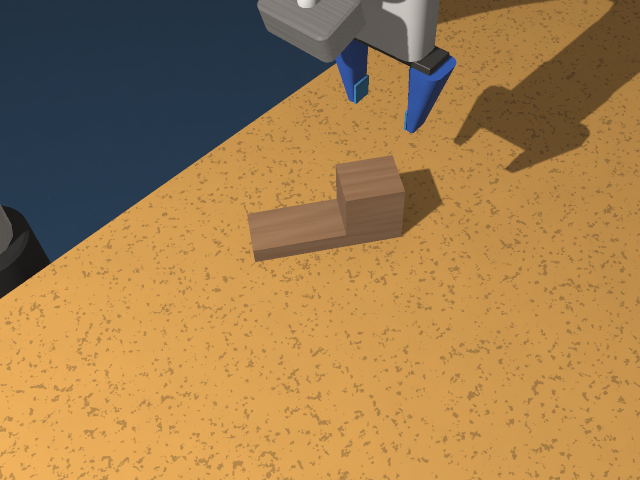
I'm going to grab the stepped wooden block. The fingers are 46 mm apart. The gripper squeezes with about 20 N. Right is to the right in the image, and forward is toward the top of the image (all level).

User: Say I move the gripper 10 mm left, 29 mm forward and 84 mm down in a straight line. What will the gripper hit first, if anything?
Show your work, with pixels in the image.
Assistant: Path of the gripper's tip: (385, 111) to (369, 158)
Height above the table: 166 mm to 82 mm
Nothing is in the way.
Answer: Nothing
